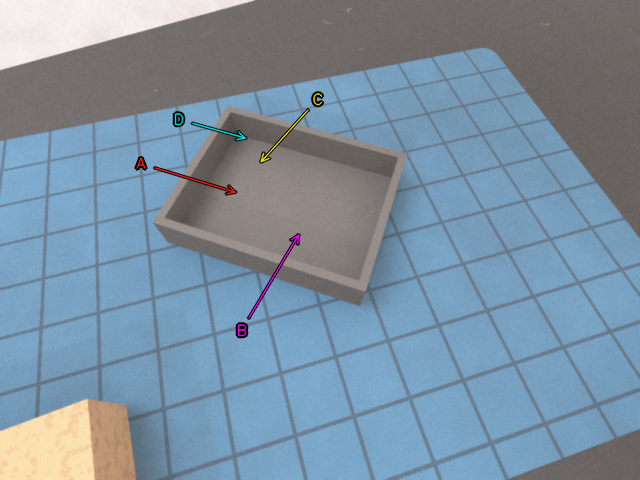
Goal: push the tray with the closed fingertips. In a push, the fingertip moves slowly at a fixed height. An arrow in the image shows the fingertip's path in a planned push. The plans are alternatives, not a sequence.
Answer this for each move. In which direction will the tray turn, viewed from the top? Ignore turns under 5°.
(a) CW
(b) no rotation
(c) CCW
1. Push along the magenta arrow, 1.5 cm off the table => c
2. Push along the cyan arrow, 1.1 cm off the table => a
